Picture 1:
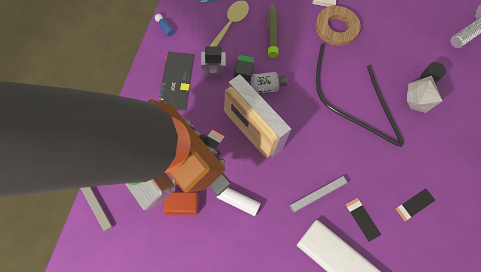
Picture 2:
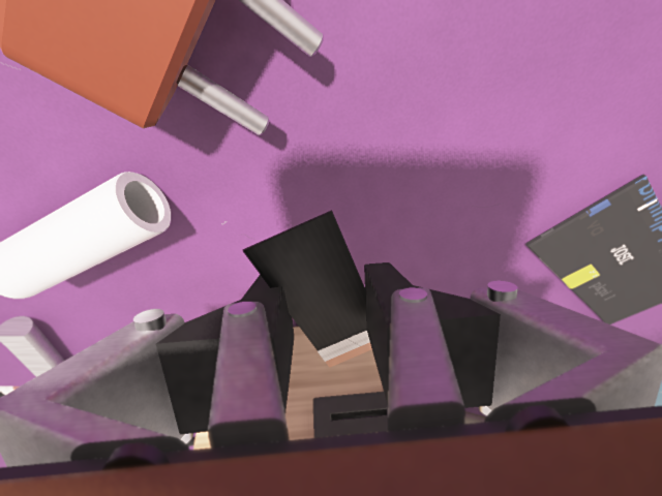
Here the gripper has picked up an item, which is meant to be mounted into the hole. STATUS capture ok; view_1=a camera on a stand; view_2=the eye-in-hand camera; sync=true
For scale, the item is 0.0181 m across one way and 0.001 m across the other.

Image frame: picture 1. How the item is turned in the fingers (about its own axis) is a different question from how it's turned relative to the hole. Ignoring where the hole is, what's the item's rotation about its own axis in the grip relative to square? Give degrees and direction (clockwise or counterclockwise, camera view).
11.2° counterclockwise
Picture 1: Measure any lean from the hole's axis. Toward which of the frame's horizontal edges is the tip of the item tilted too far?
Toward the top edge
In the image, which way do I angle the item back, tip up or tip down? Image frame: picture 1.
Tip down
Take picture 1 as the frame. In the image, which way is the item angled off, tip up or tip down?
Tip up
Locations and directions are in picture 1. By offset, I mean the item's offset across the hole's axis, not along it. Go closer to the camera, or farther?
Closer.
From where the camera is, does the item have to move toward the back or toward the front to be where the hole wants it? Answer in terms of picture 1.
front
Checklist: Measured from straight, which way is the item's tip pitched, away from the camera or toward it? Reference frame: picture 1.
The tip is pitched 4.2° away from the camera.
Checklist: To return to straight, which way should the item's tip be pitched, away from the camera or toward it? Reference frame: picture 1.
The tip should be pitched 4.2° toward the camera.
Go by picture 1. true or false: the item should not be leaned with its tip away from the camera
true
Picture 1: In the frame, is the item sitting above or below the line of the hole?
Below
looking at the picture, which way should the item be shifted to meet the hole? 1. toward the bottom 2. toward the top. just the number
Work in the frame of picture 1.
2
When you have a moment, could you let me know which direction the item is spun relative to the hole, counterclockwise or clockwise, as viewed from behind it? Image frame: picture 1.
Counterclockwise
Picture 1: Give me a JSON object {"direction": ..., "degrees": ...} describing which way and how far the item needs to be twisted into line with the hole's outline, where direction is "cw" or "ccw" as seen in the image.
{"direction": "cw", "degrees": 11.3}
